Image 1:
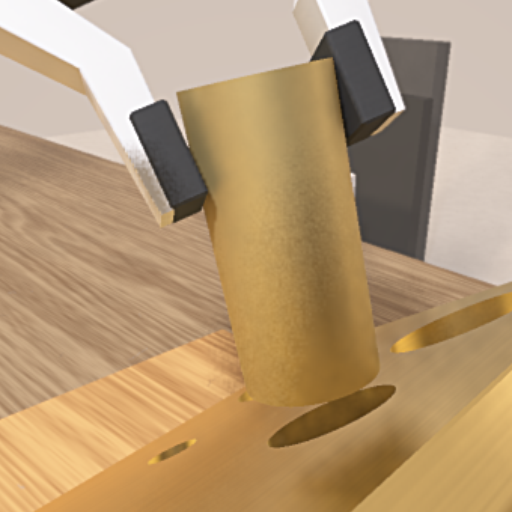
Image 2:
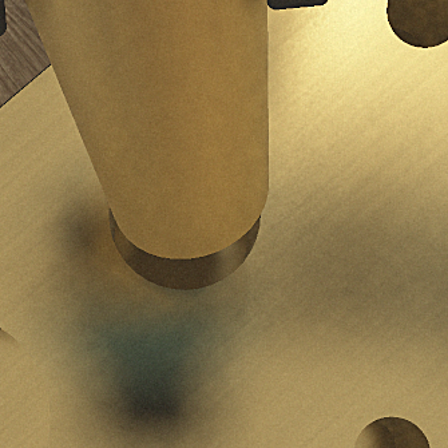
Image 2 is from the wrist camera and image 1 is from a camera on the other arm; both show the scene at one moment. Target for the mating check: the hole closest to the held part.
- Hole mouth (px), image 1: (330, 415)
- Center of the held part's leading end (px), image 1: (312, 374)
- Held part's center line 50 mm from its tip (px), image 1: (262, 117)
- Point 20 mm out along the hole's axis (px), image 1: (290, 326)
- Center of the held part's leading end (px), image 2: (188, 189)
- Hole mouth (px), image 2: (184, 214)
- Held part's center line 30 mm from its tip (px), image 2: (157, 40)
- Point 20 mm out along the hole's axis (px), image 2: (191, 171)
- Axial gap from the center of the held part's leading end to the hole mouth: 9 mm
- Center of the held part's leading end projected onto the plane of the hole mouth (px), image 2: (185, 207)
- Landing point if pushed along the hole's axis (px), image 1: (331, 416)
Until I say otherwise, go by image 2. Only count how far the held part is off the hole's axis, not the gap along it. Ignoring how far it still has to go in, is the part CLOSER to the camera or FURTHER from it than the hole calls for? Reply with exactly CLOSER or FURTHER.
FURTHER
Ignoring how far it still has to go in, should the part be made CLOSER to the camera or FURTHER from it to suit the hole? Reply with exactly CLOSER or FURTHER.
CLOSER
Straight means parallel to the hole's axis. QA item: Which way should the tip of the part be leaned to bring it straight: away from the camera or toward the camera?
The tip should be leaned 15.2° away from the camera.
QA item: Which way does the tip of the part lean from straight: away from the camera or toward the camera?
The tip leans 15.2° toward the camera.
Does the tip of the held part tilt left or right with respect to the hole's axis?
Right
